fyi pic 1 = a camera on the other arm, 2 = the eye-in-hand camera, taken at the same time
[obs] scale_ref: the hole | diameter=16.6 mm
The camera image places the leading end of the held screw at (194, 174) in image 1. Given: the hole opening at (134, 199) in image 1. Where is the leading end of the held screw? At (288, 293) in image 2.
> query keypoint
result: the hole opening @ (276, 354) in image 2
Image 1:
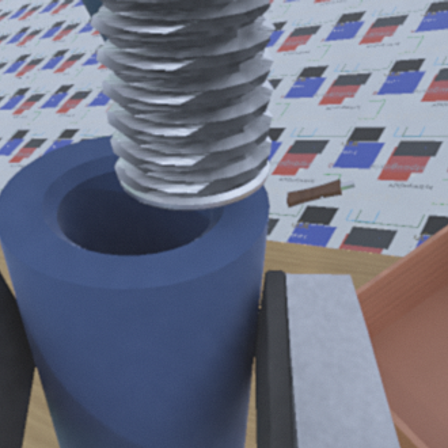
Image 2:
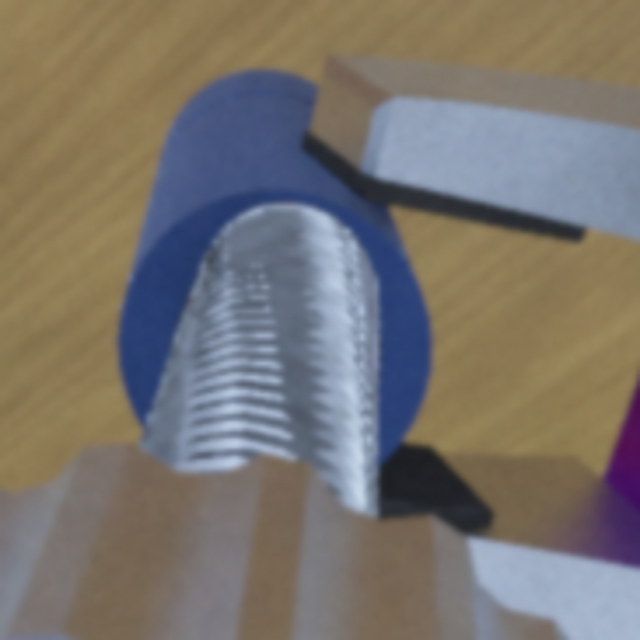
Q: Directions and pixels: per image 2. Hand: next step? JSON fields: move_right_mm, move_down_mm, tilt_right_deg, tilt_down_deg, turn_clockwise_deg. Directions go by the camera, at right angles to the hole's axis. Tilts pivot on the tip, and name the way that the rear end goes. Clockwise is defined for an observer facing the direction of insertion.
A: {"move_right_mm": -1.2, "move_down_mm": 6.2, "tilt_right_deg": 4, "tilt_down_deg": -3, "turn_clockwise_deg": 0}
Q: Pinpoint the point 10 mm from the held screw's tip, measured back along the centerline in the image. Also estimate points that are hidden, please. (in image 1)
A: (187, 74)
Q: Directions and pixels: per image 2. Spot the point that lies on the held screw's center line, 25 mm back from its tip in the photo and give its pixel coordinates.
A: (271, 395)
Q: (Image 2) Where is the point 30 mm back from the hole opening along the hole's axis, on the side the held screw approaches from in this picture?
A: (283, 469)
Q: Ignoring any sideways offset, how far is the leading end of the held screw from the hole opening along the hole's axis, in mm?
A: 2.9 mm
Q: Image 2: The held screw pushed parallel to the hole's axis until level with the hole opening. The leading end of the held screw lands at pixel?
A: (287, 285)
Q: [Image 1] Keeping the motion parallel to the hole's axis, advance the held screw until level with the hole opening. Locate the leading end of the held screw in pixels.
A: (194, 198)
